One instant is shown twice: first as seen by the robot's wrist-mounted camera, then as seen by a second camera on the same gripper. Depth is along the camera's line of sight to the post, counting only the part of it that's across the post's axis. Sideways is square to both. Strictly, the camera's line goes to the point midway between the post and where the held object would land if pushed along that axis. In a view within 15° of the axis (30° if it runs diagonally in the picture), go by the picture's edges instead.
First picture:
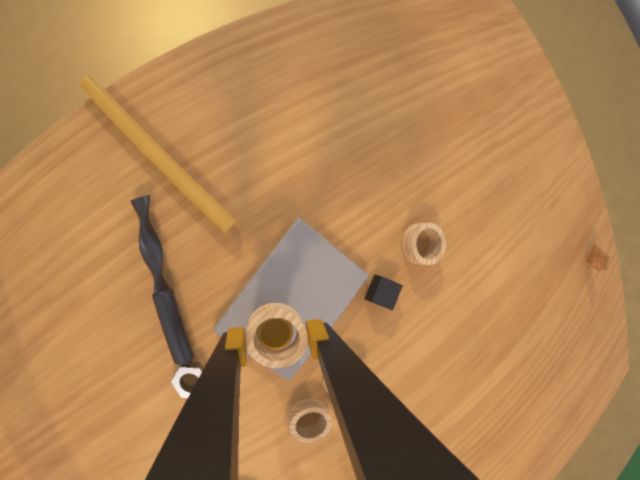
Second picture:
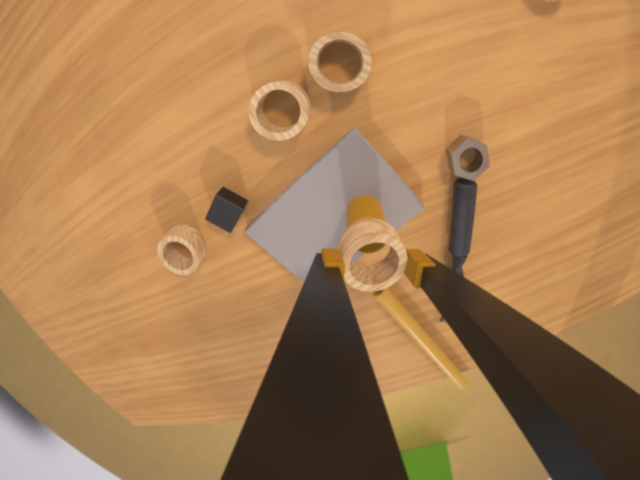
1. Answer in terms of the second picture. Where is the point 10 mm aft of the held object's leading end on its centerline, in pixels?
(372, 259)
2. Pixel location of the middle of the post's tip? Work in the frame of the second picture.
(368, 238)
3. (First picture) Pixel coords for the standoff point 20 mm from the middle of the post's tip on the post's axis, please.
(282, 347)
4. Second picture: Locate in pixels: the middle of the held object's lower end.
(368, 246)
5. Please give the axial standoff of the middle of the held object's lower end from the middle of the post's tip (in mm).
2.5 mm
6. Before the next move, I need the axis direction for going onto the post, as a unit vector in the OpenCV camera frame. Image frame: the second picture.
[0.06, -0.50, 0.86]
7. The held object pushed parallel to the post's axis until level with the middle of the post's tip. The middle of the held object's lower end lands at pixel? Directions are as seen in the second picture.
(367, 243)
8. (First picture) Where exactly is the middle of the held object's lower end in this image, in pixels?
(275, 330)
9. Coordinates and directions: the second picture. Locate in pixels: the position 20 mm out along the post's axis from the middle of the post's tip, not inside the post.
(372, 264)
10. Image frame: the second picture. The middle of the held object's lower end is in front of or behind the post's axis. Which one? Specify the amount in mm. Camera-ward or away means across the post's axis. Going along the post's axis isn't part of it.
Behind, 2.4 mm
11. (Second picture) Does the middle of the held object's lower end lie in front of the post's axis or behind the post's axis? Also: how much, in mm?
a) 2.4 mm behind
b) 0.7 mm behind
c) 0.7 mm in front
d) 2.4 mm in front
a
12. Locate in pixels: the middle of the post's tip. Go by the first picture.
(275, 333)
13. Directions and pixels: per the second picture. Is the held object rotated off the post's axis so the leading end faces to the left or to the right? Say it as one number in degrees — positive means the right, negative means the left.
-6
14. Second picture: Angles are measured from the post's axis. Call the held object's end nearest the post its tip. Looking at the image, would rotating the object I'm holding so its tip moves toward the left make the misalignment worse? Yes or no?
Yes
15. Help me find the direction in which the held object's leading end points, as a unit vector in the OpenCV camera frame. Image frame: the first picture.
[-0.16, -0.03, 0.99]
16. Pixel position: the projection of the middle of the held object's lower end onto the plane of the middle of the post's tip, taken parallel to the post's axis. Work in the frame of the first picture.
(274, 328)
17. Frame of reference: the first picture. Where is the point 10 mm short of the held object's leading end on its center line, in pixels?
(276, 337)
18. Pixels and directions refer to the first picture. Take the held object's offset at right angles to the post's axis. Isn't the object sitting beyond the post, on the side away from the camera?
No
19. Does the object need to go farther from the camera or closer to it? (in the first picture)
Farther from the camera, by 2.4 mm.
